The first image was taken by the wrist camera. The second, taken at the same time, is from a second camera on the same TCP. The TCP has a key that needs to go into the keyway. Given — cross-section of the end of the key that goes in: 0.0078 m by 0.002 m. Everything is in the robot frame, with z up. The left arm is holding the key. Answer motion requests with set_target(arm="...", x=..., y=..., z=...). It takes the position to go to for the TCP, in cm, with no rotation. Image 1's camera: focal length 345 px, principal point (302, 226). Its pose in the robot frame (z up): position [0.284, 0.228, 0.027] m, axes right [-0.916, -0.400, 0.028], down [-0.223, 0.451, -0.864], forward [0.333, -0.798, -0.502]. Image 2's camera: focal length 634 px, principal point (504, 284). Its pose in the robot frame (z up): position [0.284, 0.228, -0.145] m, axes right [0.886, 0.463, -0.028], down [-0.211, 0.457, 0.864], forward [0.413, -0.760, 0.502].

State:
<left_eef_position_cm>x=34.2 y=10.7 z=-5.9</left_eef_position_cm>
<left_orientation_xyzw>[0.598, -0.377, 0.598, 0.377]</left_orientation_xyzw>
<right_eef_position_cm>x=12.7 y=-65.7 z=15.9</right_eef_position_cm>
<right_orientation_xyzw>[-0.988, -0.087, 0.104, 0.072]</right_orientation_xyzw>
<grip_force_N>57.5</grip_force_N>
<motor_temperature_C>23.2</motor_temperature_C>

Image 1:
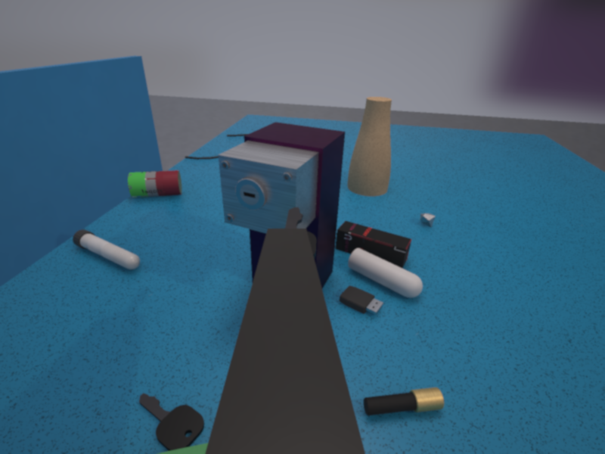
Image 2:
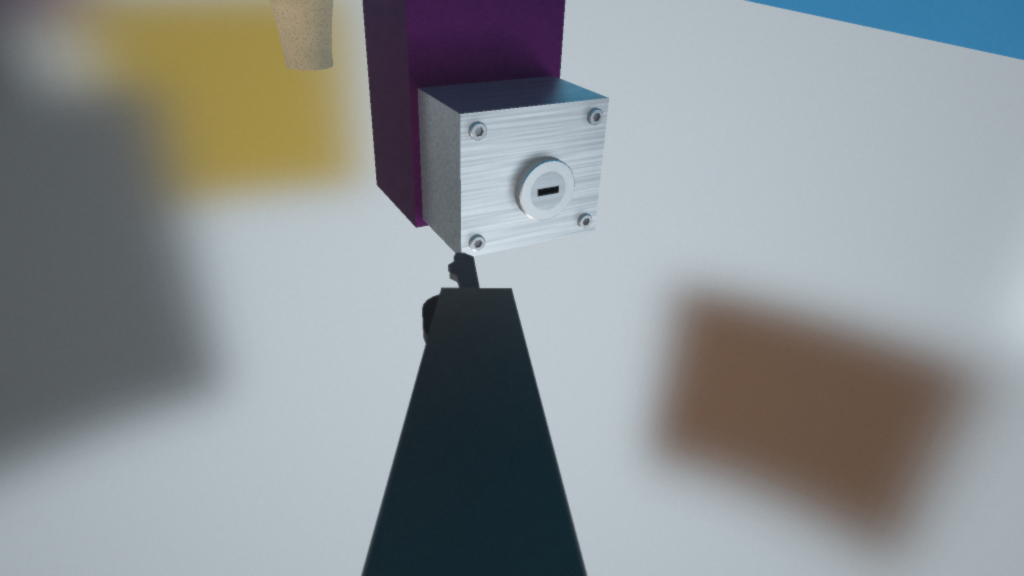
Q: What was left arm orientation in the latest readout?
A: [0.598, -0.377, 0.598, 0.377]
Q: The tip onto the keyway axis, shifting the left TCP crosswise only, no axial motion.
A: set_target(arm="left", x=38.2, y=10.7, z=-6.6)
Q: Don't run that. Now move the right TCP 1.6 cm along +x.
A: set_target(arm="right", x=14.3, y=-65.7, z=15.9)
